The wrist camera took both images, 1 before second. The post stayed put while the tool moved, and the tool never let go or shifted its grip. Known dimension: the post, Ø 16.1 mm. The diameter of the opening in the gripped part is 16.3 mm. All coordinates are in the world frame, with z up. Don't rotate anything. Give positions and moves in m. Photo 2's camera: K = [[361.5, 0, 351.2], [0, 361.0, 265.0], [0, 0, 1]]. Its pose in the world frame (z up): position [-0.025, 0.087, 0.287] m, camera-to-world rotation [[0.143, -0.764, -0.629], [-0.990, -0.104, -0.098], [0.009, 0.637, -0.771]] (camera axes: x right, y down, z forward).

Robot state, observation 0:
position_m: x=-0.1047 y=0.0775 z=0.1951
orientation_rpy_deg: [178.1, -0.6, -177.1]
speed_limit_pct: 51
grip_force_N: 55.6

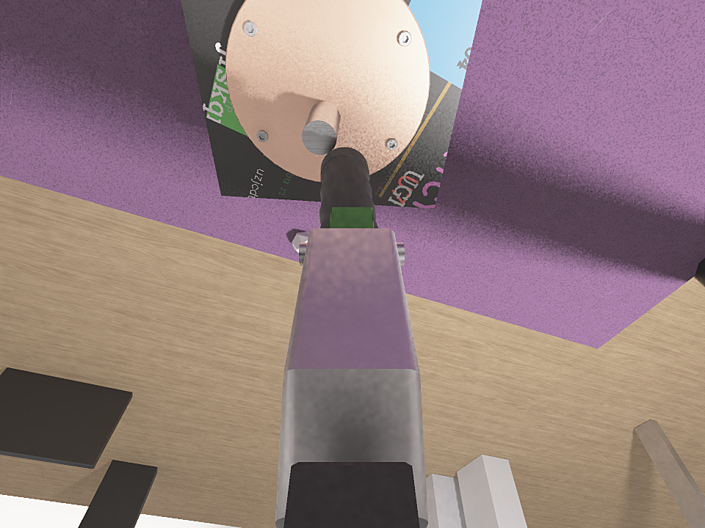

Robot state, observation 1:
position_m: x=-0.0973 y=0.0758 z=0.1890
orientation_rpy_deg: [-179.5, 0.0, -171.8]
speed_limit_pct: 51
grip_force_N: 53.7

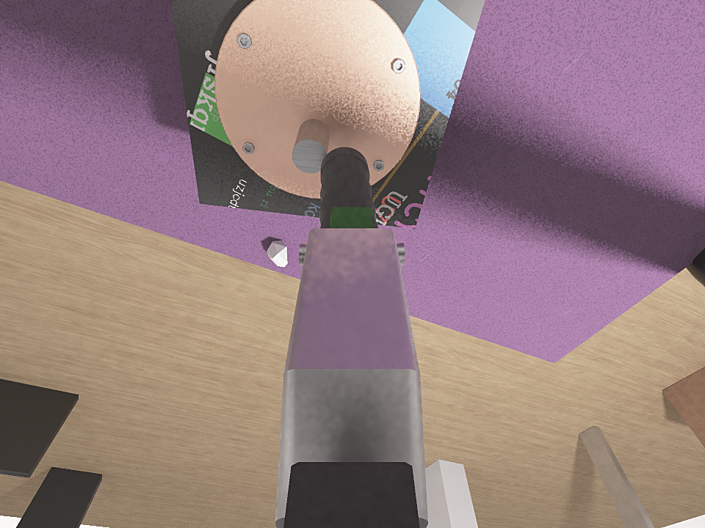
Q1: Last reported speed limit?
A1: 51%
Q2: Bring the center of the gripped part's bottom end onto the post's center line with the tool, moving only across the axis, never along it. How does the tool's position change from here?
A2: x=0.0034 y=0.0165 z=0.0000
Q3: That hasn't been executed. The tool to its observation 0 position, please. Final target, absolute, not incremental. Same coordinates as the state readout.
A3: x=-0.1047 y=0.0775 z=0.1951
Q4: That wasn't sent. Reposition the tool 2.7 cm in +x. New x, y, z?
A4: x=-0.0703 y=0.0758 z=0.1890
